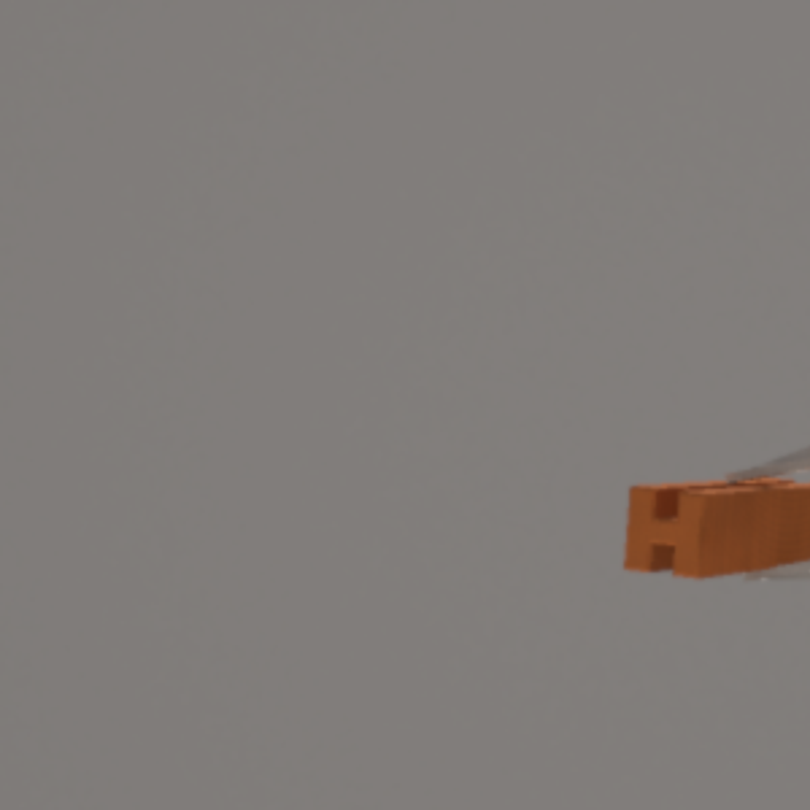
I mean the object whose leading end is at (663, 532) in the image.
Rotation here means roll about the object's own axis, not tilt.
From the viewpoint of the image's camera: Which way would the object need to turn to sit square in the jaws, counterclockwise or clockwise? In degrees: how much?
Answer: counterclockwise, 16°
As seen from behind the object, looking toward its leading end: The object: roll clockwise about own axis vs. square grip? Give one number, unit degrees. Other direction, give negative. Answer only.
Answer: -16
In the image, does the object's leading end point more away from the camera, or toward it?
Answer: toward
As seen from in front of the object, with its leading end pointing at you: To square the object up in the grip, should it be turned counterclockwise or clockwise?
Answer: counterclockwise
